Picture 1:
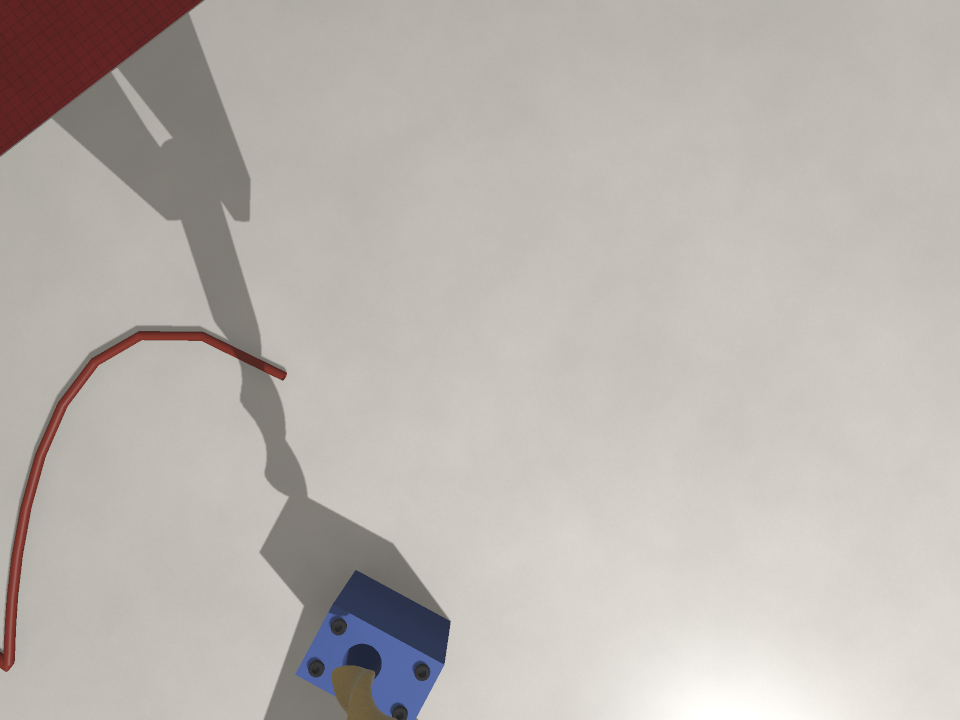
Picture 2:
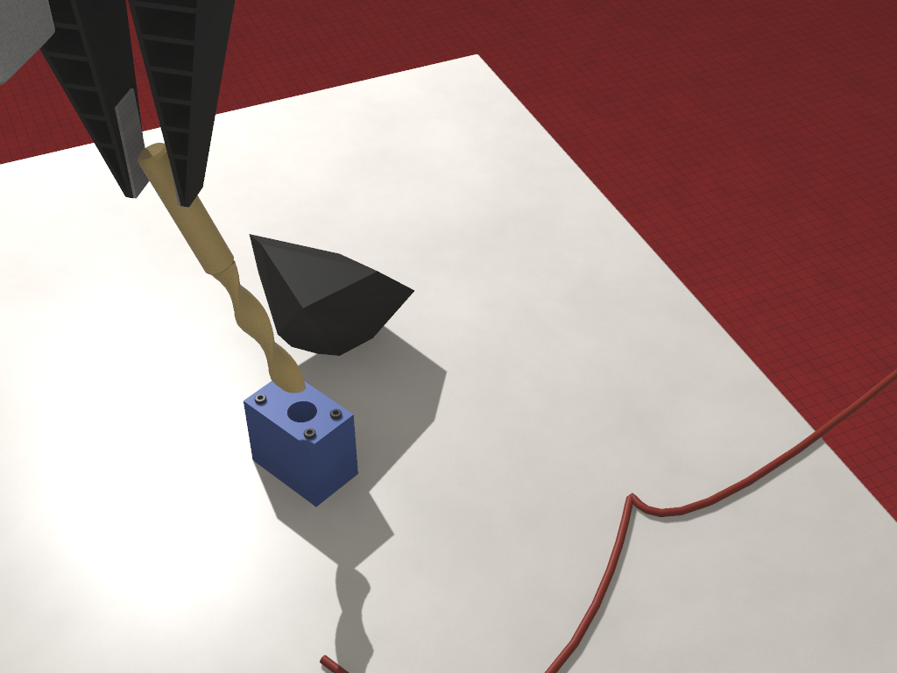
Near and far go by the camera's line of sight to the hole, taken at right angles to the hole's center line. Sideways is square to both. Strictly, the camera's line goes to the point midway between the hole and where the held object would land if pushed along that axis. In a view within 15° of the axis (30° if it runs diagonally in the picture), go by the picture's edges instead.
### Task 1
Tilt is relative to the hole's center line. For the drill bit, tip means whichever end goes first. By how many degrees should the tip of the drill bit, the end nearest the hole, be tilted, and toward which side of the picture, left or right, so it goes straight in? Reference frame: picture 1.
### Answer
18° to the right

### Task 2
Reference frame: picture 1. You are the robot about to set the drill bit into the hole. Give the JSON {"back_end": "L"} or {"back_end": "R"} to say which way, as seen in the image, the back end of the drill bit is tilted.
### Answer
{"back_end": "R"}

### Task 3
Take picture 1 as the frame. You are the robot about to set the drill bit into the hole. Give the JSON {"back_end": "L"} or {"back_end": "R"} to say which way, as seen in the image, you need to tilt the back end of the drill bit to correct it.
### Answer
{"back_end": "L"}

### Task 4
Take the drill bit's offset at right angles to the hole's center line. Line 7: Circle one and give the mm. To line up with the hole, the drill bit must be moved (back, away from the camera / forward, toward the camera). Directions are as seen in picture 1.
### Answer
Back, away from the camera, 4.5 mm

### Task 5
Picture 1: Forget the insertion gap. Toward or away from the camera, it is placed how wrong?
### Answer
Too much toward the camera

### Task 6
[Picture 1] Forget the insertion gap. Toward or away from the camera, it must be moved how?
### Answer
Away from the camera

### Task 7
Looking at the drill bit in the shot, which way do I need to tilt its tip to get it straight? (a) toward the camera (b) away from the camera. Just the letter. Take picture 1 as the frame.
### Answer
a

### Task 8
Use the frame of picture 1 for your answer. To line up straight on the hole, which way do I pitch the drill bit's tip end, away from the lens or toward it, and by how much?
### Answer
Toward the lens, 10°
